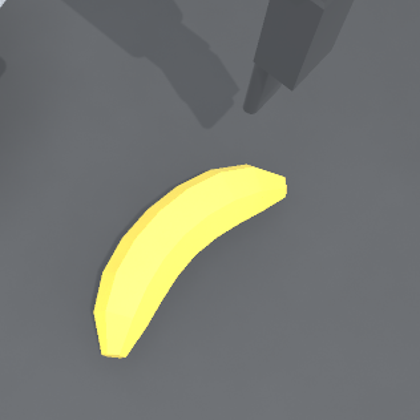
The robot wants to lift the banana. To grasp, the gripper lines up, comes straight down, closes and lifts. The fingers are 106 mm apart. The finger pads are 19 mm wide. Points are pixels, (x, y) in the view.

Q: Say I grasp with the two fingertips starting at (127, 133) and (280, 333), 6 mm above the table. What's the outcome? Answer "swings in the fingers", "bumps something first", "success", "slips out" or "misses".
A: success
